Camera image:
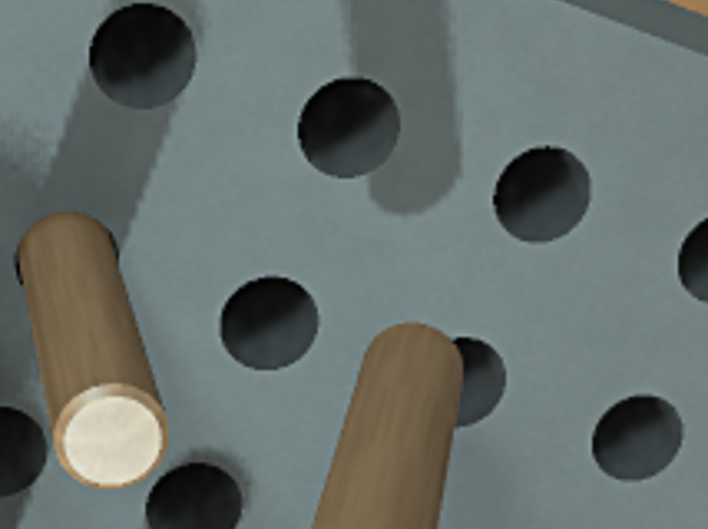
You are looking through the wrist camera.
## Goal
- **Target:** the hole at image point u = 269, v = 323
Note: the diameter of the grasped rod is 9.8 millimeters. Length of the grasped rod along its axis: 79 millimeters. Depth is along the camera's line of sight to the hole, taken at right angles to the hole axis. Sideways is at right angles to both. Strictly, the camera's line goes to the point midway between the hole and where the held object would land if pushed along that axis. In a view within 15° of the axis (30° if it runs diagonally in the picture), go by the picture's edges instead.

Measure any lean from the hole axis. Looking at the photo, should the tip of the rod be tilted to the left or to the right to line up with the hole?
To the left.

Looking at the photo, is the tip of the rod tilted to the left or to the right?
To the right.

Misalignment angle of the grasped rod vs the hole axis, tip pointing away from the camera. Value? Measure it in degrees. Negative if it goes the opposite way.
11.6

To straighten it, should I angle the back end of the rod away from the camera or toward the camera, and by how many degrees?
Away from the camera, 11.6 degrees

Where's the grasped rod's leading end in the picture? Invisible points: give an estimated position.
[413, 368]

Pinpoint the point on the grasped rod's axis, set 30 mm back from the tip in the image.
[386, 482]

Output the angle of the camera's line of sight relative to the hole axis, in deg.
23.6°

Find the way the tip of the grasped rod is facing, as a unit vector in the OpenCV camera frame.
[0.12, -0.36, 0.93]

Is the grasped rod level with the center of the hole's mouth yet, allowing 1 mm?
no

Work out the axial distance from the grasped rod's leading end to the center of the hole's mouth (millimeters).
22 mm

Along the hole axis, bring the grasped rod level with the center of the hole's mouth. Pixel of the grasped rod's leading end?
[364, 286]

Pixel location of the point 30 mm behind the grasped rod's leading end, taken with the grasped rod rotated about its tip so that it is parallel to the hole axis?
[494, 504]

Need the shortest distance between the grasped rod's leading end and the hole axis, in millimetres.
11 mm
